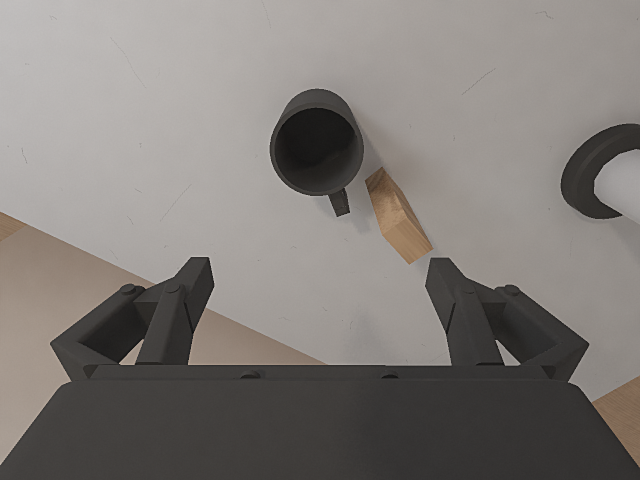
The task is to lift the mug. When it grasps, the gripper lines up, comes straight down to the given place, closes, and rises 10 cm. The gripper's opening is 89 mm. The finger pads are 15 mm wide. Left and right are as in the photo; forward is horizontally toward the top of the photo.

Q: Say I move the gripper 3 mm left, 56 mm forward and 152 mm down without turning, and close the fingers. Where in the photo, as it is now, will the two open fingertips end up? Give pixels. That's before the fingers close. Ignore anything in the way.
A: [253, 83] and [377, 83]

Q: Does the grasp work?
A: No.

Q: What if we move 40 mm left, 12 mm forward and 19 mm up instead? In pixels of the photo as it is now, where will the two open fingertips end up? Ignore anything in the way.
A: [76, 276] and [333, 277]

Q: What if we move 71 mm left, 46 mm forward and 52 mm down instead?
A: [75, 128] and [263, 128]

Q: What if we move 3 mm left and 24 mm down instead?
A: [219, 242] and [407, 242]
